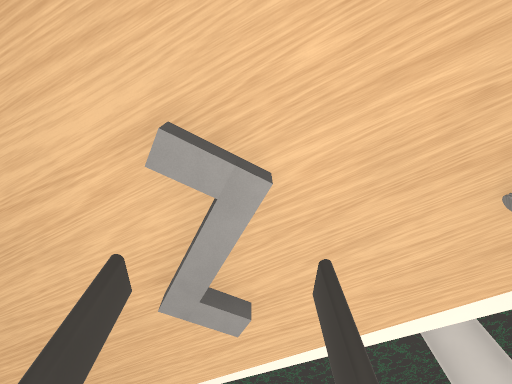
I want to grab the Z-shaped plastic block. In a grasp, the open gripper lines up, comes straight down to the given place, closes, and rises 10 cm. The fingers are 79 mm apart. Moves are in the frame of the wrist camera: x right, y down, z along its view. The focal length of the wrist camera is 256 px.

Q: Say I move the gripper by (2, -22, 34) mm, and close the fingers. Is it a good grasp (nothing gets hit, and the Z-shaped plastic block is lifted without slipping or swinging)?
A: No

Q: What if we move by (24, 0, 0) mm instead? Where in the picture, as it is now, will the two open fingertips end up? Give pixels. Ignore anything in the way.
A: (186, 273) and (371, 277)

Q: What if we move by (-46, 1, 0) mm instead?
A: (20, 275) and (208, 279)

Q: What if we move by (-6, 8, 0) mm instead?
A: (115, 291) and (301, 295)

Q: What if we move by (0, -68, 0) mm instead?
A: (129, 111) and (314, 118)
